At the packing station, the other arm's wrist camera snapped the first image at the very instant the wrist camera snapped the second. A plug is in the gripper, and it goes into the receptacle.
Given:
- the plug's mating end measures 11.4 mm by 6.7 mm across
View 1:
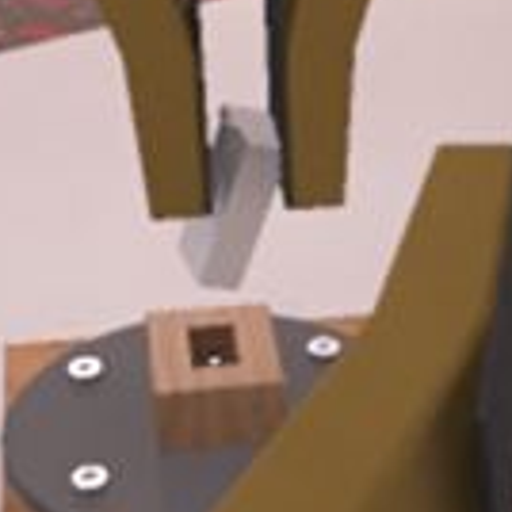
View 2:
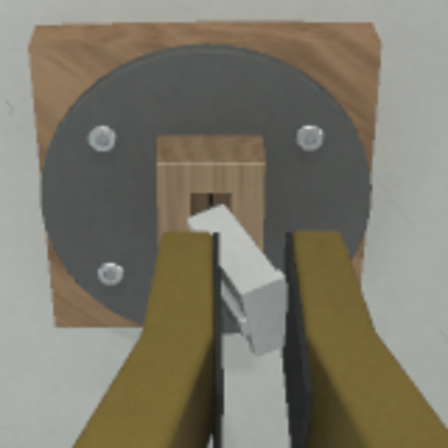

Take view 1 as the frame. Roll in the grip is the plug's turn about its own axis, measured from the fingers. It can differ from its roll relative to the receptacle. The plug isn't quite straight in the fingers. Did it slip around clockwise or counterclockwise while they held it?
It slipped around counterclockwise, 13 degrees.
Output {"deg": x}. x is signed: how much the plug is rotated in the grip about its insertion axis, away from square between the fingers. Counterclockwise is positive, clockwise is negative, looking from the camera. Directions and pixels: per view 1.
{"deg": 13}
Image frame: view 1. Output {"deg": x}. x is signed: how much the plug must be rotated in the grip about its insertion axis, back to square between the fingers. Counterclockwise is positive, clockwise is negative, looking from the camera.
{"deg": -13}
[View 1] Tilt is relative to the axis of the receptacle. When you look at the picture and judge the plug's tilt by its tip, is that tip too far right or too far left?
The tip is too far left.
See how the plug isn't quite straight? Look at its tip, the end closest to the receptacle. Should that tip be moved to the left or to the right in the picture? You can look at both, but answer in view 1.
Right
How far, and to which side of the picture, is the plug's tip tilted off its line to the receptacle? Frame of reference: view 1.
20° to the left
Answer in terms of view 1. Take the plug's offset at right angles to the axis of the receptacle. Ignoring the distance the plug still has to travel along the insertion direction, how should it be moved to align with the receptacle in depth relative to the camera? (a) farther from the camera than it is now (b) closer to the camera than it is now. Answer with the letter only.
b
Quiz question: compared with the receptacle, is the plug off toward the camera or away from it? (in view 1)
Away from it
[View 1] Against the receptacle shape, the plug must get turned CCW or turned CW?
CW
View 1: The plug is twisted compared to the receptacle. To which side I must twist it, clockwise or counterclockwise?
Clockwise
